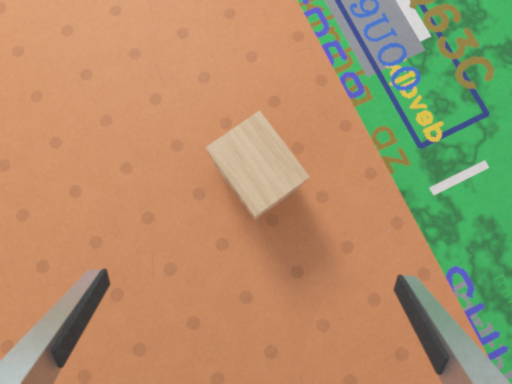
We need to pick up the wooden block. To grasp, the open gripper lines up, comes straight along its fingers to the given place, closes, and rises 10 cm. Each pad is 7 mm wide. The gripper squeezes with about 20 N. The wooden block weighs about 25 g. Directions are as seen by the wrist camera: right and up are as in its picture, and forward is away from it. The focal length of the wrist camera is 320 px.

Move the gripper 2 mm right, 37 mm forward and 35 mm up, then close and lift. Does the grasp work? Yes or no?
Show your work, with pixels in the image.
Open fingertips: (151, 178) and (365, 182)
Their height above the table: 30 mm
Way in: clear.
The fingers overlap it by 10 mm from their tips.
Width at the pads: 37 mm
Once gripped, the pads press on it about 15° from head-on.
Weight: about 25 g
Center of mass: (256, 170)
The pads can hold that.
Answer: Yes
